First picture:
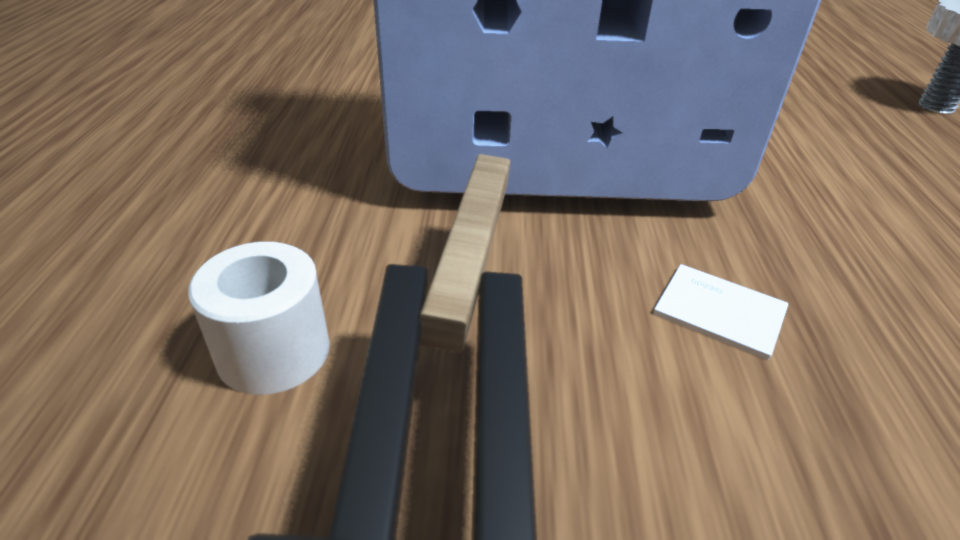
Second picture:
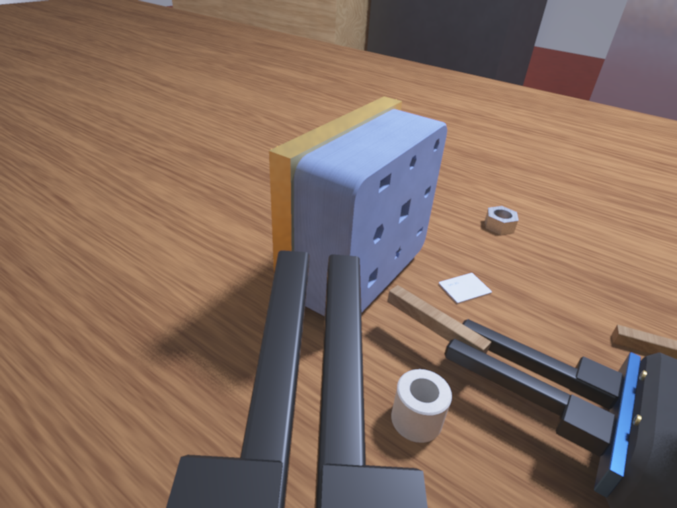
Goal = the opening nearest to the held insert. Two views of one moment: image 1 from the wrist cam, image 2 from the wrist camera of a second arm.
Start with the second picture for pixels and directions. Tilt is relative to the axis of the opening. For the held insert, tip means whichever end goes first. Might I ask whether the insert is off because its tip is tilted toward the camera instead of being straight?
No

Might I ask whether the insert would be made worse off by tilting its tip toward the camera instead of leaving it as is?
No

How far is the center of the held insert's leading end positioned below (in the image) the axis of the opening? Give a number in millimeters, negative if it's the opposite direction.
4

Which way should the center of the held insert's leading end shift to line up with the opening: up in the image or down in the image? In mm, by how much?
4 mm up

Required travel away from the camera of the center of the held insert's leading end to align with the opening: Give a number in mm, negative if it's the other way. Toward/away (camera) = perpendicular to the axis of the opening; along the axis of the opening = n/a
-4

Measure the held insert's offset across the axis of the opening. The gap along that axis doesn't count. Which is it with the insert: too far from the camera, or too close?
Too far from the camera, 4 mm.
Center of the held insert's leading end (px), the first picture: [492, 170]
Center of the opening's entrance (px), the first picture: [491, 128]
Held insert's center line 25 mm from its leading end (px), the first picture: [477, 218]
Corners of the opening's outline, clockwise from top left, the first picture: [474, 111], [510, 112], [508, 145], [473, 144]
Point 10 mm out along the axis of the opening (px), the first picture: [491, 144]
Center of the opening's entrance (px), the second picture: [373, 277]
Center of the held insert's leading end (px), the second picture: [392, 293]
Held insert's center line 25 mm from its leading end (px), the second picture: [423, 313]
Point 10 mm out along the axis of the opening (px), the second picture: [386, 283]
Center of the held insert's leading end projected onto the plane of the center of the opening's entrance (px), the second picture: [372, 284]
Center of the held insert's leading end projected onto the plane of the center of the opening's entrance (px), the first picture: [492, 146]

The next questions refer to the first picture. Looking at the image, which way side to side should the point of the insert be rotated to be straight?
Left

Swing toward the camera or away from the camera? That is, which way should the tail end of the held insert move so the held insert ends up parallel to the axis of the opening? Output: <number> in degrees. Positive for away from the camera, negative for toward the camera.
0
